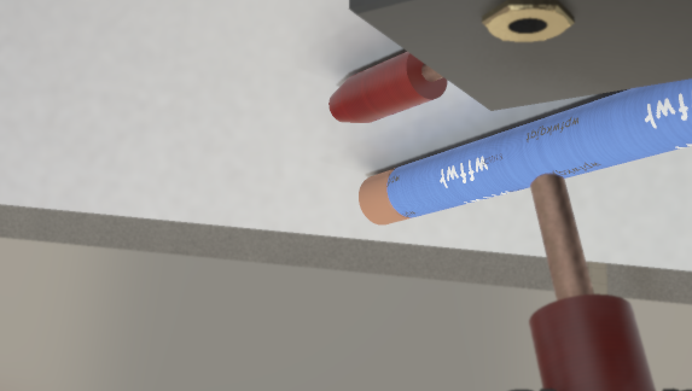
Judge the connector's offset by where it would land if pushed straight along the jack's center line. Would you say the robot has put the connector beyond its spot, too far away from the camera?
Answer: Yes
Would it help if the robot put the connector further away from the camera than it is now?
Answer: No
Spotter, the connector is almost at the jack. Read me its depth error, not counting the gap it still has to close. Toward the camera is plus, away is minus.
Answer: -1.5 mm
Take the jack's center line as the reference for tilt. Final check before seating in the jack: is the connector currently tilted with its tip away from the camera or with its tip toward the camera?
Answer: It is tilted with its tip 15° away from the camera.
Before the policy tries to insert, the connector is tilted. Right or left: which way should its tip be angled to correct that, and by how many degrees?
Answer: Right, 11 degrees
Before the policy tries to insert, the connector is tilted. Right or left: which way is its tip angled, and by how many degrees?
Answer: Left, 11 degrees
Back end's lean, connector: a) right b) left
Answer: a
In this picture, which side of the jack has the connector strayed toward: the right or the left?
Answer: It has strayed toward the right.
